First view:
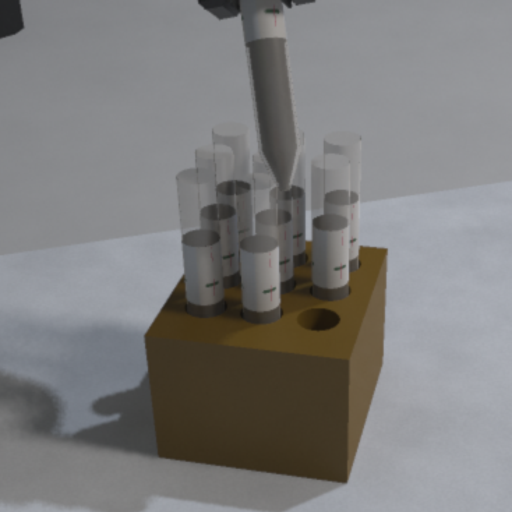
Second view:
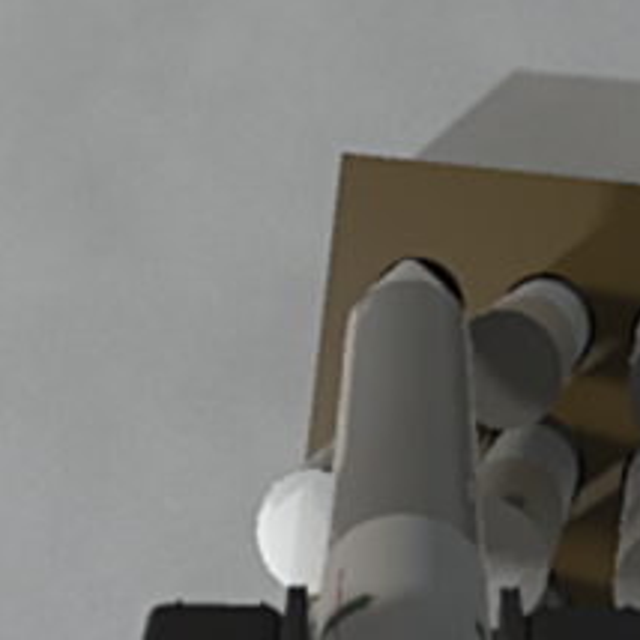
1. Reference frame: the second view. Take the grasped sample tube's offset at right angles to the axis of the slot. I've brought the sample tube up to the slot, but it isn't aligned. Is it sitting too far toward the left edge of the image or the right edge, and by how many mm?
The right edge, 7.3 mm
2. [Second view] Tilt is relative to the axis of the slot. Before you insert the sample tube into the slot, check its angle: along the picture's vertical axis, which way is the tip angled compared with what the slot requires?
Up
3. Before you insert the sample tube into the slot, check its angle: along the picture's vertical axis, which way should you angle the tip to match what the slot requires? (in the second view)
Down
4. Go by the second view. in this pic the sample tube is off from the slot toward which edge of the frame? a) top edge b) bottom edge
a
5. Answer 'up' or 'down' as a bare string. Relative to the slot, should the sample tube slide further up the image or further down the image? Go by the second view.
down
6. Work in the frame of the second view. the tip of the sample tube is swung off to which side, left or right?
left
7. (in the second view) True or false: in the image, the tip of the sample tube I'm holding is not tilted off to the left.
False
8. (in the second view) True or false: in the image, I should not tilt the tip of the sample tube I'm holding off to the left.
True
